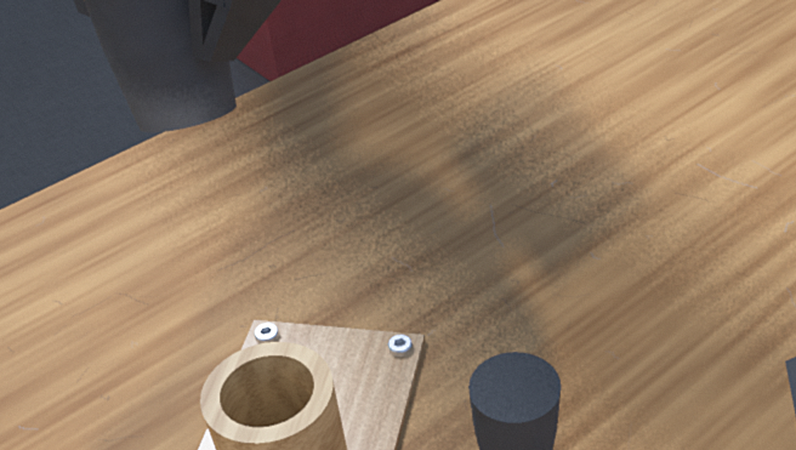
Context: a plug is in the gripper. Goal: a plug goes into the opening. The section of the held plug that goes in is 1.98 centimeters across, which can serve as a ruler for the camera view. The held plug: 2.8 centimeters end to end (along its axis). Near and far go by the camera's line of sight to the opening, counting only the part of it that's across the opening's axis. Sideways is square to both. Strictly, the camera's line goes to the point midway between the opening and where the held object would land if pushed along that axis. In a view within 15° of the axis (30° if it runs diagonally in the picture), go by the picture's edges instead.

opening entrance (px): [267, 390]
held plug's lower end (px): [188, 116]
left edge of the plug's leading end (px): [139, 128]
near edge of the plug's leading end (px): [190, 127]
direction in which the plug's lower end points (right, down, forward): [0.17, 0.89, 0.42]
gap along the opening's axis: 72.3 mm
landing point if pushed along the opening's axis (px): [265, 390]
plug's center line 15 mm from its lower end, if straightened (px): [166, 38]
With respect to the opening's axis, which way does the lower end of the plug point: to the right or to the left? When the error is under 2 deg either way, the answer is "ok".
ok
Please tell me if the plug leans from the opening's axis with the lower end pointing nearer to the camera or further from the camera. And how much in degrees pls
nearer, 21 deg
